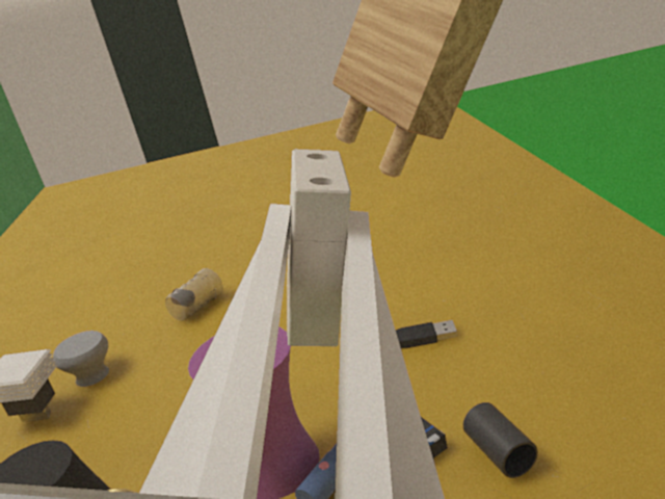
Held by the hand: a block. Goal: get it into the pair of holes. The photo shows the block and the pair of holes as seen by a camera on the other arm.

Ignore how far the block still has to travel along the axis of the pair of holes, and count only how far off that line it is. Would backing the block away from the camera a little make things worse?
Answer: No

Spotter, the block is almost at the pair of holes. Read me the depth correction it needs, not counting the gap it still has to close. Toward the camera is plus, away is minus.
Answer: -7 mm

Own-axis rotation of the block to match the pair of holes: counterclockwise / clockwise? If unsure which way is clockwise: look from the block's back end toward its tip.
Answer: clockwise

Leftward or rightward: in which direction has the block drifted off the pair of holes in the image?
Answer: Rightward

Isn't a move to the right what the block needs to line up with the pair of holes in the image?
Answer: No

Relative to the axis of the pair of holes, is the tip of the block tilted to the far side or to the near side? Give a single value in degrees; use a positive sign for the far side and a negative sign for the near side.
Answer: -2.7

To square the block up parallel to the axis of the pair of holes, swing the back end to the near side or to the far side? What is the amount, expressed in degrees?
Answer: 2.7 degrees to the near side

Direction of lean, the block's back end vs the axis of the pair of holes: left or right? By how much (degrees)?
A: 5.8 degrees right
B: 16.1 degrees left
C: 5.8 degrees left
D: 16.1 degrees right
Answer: D

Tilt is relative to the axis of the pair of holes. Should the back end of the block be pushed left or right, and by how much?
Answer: Left, 16.1°

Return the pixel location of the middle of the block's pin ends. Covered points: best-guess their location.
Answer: [365, 156]

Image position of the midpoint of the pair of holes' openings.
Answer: [319, 168]

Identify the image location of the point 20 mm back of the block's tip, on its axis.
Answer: [403, 58]

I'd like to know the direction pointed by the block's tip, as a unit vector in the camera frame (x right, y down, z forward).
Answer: [-0.34, 0.87, 0.36]

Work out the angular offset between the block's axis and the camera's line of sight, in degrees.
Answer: 78.0
